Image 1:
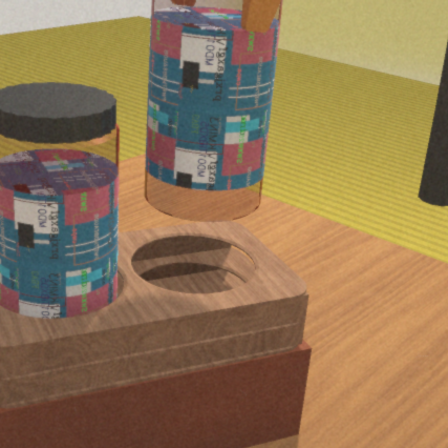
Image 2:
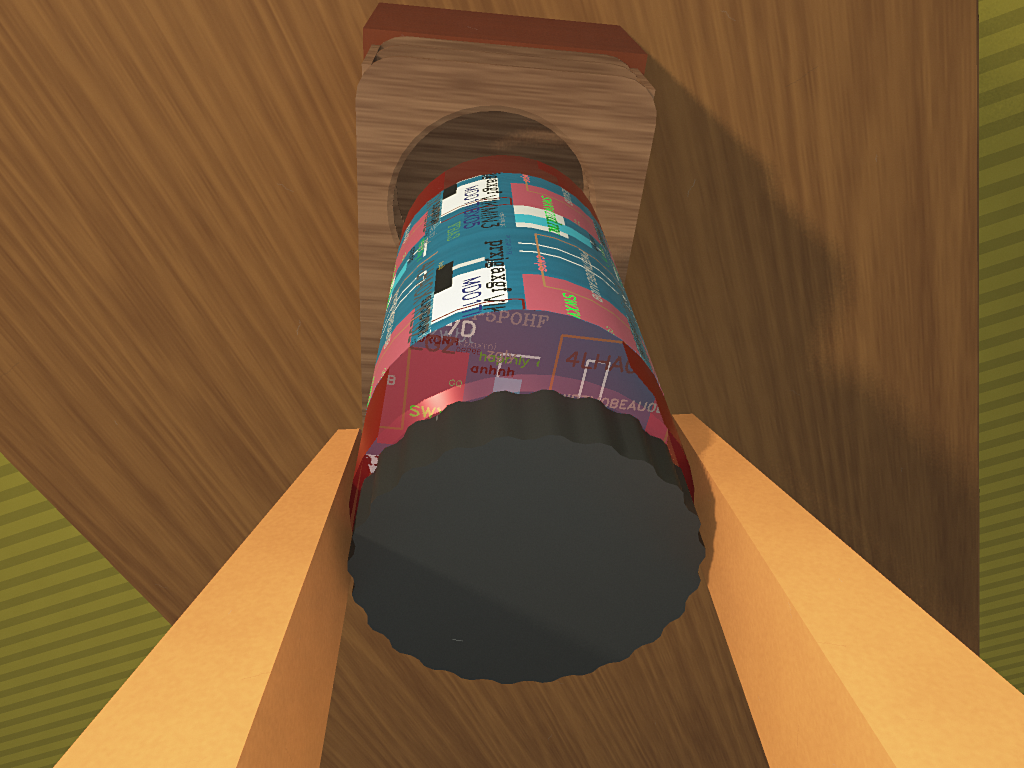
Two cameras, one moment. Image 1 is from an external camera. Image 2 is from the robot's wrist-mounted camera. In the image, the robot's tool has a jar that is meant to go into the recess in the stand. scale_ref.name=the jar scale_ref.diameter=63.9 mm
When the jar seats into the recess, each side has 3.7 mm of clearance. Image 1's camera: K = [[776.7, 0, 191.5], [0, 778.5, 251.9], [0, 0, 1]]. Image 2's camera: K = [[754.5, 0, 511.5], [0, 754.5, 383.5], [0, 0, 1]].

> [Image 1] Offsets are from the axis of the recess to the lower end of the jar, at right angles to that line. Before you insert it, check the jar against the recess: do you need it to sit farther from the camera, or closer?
Farther
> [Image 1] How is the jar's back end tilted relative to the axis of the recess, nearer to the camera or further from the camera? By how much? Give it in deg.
1° further
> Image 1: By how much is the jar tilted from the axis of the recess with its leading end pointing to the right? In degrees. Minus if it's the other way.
0
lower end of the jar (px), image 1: (202, 199)
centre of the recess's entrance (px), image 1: (193, 261)
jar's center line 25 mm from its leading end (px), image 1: (205, 156)
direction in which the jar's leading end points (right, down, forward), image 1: [-0.06, 0.89, 0.44]
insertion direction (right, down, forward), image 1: [-0.06, 0.89, 0.45]
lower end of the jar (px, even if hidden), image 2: (501, 253)
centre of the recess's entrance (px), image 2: (492, 213)
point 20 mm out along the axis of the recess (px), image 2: (494, 235)
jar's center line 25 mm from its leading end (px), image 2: (504, 289)
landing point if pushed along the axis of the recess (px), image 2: (497, 208)
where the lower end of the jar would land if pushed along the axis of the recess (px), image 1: (197, 262)
